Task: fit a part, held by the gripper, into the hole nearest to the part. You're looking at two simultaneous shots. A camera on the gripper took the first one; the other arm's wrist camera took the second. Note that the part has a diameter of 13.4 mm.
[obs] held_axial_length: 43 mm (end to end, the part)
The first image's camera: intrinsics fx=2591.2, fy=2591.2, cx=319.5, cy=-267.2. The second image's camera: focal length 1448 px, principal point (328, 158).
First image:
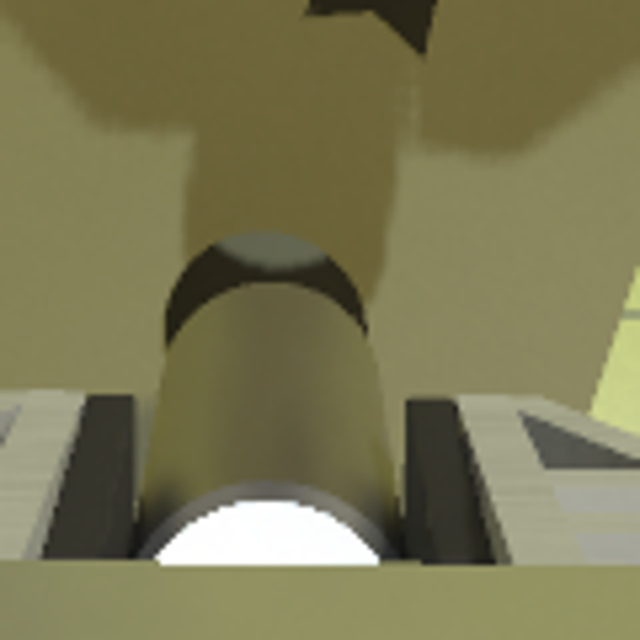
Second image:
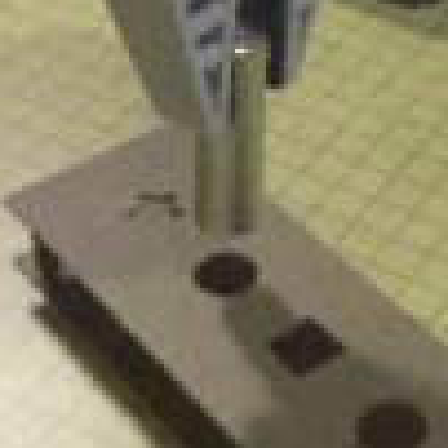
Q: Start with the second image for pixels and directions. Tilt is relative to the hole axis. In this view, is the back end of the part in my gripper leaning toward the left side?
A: No
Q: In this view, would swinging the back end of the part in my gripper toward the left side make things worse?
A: No
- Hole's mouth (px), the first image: (264, 334)
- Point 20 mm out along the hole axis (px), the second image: (221, 199)
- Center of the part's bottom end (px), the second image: (228, 220)
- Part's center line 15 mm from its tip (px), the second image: (229, 157)
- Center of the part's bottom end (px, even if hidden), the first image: (270, 389)
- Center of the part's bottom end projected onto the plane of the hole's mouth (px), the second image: (231, 269)
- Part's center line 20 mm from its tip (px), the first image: (269, 486)
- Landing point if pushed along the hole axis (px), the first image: (291, 337)
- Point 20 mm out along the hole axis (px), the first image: (229, 415)
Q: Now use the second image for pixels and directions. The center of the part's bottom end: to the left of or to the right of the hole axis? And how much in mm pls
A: 1.2 mm right
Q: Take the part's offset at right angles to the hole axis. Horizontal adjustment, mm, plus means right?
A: -1.2 mm
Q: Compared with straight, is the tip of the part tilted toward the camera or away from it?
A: The tip is tilted 4° toward the camera.
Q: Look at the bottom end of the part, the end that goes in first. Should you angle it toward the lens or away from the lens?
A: away
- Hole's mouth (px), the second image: (226, 273)
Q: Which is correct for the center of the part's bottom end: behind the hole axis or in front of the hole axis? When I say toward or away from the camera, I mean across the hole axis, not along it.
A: Behind
